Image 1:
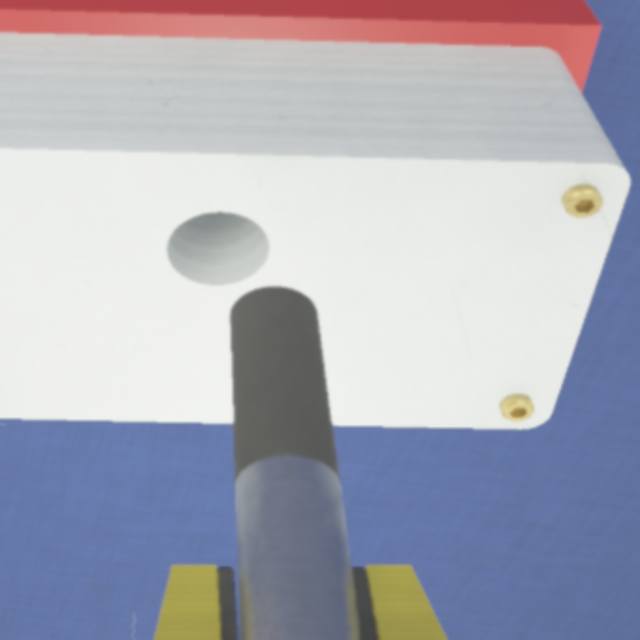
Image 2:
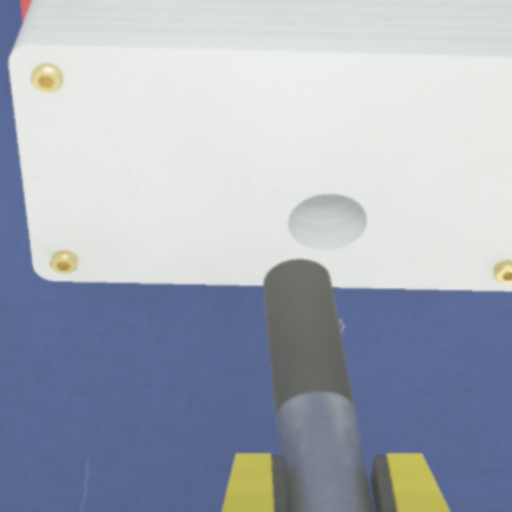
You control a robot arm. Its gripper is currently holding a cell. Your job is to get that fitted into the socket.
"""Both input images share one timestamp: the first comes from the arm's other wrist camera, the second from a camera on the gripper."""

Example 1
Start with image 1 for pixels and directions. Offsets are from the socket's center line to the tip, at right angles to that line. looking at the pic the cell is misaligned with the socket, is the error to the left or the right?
to the right
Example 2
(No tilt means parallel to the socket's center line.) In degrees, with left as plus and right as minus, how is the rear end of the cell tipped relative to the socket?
+2°
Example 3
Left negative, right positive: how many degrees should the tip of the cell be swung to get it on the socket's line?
-2°
